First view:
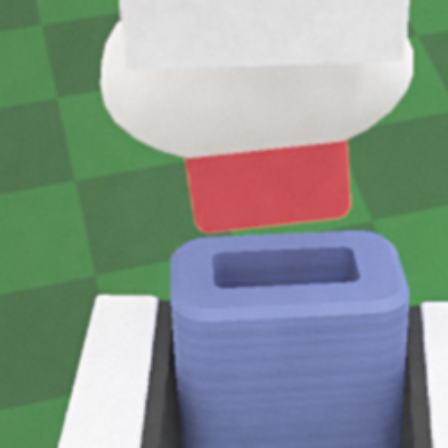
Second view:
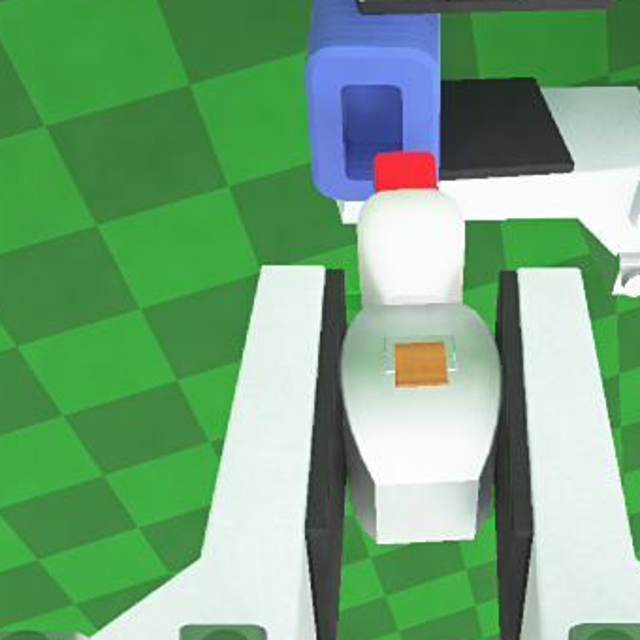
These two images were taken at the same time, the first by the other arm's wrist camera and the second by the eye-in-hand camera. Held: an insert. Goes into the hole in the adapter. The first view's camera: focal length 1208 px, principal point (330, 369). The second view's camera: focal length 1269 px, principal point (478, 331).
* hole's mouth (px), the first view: (285, 267)
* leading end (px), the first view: (271, 206)
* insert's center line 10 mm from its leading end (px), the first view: (261, 111)
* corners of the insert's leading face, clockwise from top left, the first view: (198, 196), (339, 180), (348, 217), (200, 233)
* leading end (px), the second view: (404, 194)
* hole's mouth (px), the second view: (372, 134)
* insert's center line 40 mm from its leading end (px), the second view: (424, 485)
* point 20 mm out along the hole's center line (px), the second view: (366, 248)
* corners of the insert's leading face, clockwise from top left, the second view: (374, 152), (433, 150), (432, 232), (376, 234)
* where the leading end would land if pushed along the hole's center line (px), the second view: (405, 144)
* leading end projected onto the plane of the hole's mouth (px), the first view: (273, 287)
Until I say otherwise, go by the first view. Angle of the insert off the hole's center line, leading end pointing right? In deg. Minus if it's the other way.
4
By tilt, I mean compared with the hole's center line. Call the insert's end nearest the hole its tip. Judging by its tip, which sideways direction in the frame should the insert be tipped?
Left
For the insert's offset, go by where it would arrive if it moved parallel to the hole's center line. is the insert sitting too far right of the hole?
no
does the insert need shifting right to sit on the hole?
yes
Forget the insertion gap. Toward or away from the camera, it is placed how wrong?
Too much toward the camera
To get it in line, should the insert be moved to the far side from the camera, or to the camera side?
To the far side from the camera, 4.1 mm.
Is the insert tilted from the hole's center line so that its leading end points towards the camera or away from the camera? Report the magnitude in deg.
away, 4°
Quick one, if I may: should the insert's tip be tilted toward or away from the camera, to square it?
Toward
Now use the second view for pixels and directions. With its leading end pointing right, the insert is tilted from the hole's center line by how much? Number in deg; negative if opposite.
-4
